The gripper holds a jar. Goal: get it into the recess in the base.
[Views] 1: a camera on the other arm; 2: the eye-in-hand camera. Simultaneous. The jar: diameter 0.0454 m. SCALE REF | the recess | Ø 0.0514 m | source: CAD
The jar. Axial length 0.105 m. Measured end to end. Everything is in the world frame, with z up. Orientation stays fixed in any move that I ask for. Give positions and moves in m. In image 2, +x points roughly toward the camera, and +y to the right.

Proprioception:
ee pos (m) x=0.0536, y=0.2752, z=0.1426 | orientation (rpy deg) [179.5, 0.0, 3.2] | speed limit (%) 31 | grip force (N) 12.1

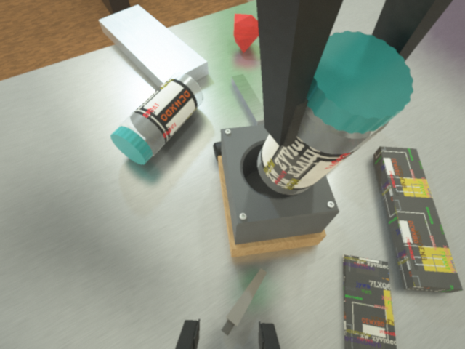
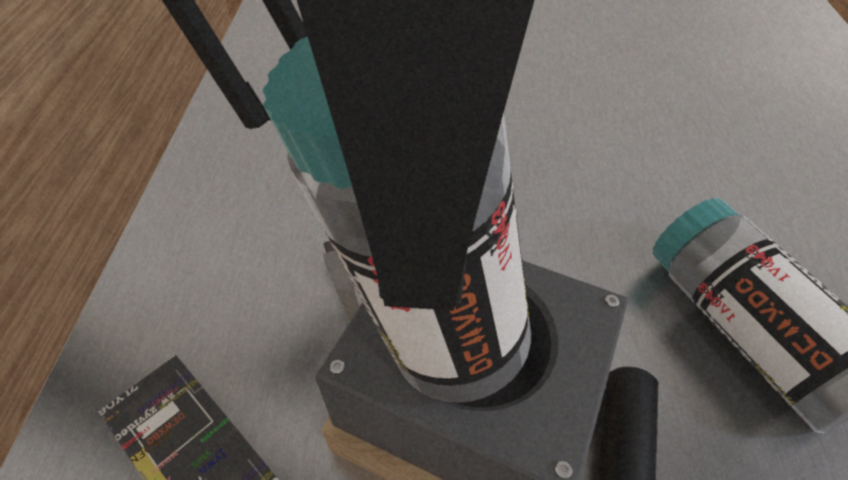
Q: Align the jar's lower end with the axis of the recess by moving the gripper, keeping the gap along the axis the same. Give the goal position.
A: x=0.0480, y=0.2804, z=0.1426
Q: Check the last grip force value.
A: 12.1 N
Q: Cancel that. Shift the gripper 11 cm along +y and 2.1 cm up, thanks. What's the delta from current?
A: x=0.0000, y=0.1100, z=0.0210
